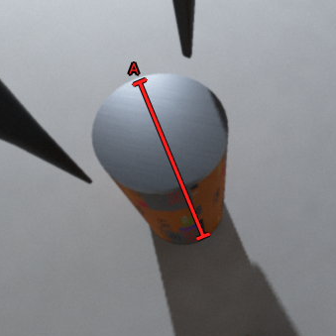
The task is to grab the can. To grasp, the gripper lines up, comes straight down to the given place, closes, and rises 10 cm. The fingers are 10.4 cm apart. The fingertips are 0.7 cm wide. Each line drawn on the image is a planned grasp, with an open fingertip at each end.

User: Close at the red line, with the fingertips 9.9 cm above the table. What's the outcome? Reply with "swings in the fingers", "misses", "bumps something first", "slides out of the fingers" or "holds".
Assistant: holds
